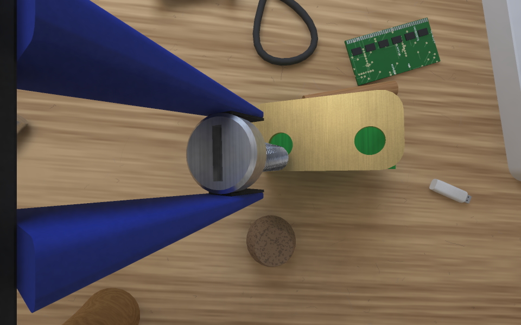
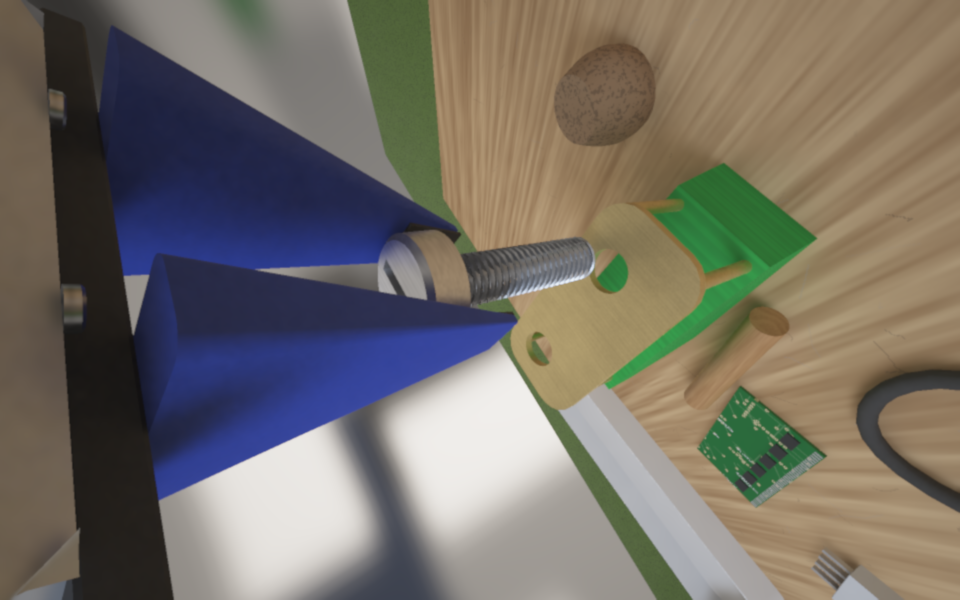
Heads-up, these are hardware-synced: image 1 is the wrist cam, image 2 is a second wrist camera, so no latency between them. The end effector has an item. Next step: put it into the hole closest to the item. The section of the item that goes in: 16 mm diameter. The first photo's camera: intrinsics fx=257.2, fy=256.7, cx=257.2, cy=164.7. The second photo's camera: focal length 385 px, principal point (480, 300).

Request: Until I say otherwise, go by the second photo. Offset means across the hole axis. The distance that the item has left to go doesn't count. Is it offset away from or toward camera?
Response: Away

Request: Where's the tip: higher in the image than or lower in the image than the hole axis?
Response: higher

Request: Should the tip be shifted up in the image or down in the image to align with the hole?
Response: down
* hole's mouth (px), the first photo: (280, 145)
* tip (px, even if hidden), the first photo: (276, 158)
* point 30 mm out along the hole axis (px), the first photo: (264, 141)
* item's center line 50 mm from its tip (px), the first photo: (243, 155)
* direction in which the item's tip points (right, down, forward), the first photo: [0.37, 0.00, 0.93]
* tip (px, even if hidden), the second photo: (578, 258)
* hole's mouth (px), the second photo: (607, 271)
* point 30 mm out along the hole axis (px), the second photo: (553, 285)
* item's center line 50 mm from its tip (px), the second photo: (469, 279)
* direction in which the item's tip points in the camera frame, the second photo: [0.79, -0.19, 0.59]
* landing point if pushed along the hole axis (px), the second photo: (592, 255)
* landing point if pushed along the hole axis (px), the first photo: (280, 158)
